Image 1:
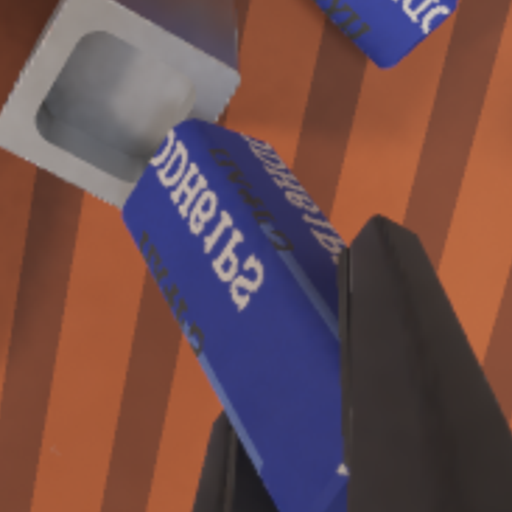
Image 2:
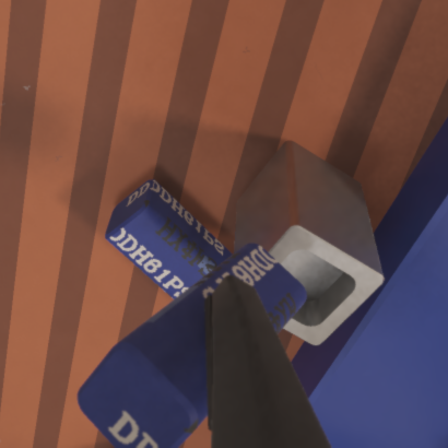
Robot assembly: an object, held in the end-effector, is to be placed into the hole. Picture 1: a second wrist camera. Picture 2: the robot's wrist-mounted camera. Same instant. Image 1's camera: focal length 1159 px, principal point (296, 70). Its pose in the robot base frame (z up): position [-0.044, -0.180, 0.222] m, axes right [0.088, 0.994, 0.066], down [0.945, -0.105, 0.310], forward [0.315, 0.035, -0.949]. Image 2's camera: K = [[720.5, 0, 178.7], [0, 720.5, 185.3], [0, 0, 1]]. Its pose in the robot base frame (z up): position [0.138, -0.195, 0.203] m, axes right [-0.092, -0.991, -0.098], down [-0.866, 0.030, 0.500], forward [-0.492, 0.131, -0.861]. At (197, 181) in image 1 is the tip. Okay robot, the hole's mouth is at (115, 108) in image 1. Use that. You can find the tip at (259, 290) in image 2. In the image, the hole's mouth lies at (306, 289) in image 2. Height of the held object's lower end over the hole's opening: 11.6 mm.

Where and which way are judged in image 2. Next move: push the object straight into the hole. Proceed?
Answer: Not yet. Swing the object's back end 20 degrees right and 17 degrees farther from the camera, pivoting on its tip. Shift the object 12.0 mm right and 9.0 mm farther from the camera. Then guide it straight in.
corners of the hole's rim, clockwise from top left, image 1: (89, 21), (205, 86), (140, 191), (25, 130)
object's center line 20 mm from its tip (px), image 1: (250, 263)
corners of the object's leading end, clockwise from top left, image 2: (253, 241), (308, 292), (264, 338), (213, 288)
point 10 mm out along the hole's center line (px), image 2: (308, 313)
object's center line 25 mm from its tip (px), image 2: (217, 330)
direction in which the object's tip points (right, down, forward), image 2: [0.46, -0.22, 0.86]
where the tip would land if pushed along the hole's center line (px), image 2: (259, 262)
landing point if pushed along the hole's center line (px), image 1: (198, 152)
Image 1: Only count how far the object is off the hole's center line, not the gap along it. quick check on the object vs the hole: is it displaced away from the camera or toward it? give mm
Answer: away from the camera, 5.6 mm
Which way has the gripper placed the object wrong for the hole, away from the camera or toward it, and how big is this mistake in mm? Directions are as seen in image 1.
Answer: Away from the camera, 5.6 mm.
